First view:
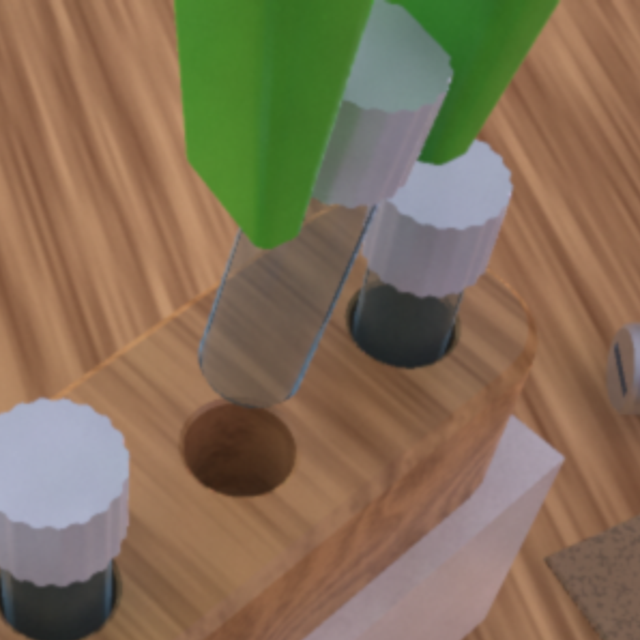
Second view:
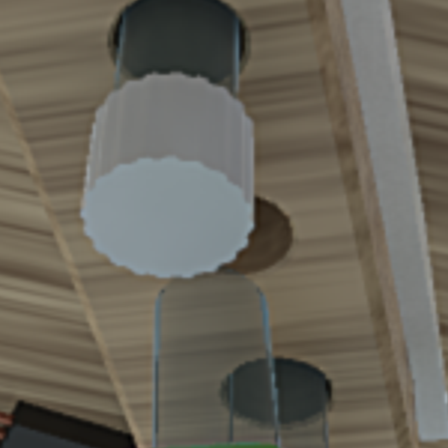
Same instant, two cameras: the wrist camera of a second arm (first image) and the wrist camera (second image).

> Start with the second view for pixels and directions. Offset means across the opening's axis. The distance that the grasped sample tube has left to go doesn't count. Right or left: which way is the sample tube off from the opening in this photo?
It's off to the left.
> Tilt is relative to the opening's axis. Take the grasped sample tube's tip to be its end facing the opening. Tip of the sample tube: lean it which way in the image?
Right
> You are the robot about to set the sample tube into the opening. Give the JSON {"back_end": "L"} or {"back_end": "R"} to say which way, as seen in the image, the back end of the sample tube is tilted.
{"back_end": "R"}
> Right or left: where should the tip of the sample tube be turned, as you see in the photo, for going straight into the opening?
right
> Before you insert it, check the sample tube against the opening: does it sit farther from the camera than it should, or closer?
Closer
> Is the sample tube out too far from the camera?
No
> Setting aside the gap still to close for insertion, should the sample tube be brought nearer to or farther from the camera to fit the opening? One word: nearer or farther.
farther
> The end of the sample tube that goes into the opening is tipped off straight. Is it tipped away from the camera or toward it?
away
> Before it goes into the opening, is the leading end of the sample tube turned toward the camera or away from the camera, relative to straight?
away
